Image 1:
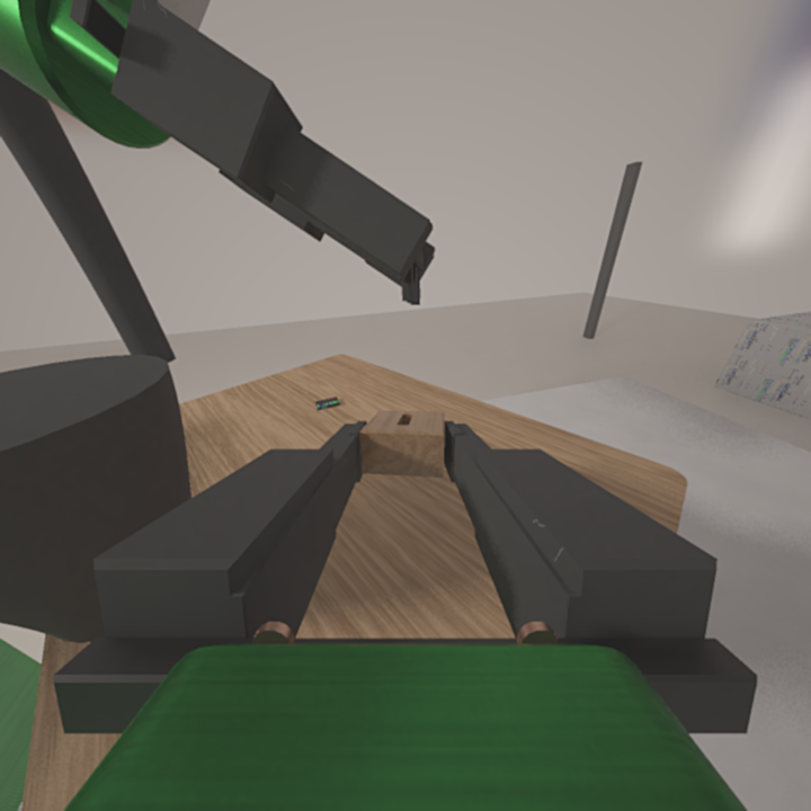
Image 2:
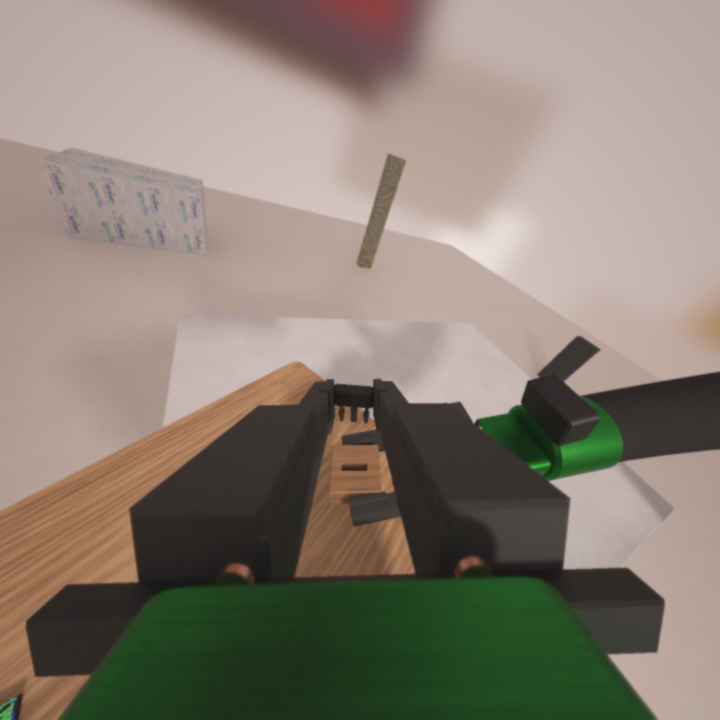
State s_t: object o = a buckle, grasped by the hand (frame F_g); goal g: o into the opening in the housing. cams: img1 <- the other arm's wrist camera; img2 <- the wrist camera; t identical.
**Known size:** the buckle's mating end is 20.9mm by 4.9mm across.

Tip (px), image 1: (411, 303)
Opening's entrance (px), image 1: (405, 419)
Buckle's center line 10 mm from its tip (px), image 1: (411, 281)
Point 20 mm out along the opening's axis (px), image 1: (405, 383)
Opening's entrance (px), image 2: (354, 467)
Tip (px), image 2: (354, 419)
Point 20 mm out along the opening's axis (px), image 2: (354, 454)
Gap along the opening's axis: 60.7 mm
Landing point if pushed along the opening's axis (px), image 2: (354, 462)
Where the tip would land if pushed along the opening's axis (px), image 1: (412, 419)
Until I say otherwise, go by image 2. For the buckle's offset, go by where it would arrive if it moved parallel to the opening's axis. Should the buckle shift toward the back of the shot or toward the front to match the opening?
Toward the front
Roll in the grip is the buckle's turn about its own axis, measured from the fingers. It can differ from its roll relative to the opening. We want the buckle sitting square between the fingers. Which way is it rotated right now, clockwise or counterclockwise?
Right now it's rotated clockwise, by 7°.
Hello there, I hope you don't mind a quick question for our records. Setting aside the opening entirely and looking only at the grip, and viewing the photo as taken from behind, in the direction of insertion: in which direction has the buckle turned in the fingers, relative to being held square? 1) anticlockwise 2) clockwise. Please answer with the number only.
2
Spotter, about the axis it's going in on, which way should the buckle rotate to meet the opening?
Counterclockwise
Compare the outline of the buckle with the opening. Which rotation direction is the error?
Clockwise
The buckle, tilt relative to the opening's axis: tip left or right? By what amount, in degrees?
0°
